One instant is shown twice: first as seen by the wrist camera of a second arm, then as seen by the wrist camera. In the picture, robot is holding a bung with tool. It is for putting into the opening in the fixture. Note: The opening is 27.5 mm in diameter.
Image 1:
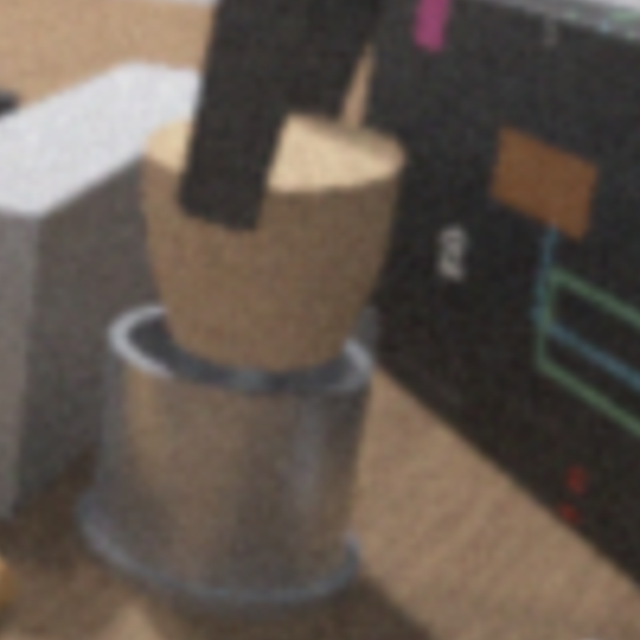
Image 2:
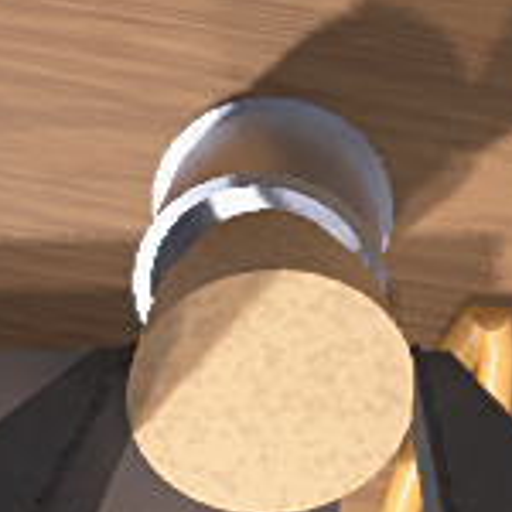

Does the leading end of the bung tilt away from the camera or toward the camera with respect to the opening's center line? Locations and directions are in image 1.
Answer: Away
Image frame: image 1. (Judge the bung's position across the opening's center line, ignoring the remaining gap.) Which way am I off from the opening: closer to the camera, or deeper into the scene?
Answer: Closer to the camera.
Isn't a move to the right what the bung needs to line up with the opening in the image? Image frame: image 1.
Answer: No
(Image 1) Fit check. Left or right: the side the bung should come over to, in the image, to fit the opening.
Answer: Left
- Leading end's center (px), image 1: (256, 332)
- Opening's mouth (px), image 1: (239, 347)
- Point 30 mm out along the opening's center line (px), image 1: (270, 107)
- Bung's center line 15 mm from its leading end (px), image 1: (265, 215)
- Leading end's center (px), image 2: (265, 286)
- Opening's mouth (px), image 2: (260, 289)
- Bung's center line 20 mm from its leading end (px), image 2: (272, 379)
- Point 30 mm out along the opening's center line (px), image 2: (238, 433)
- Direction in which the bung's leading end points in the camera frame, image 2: [-0.10, -0.37, 0.92]
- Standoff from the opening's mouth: 2.7 mm
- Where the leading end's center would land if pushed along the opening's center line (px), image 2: (267, 276)
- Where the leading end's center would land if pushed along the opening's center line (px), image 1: (253, 353)
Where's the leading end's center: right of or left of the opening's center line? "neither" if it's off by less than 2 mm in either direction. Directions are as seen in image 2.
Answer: neither
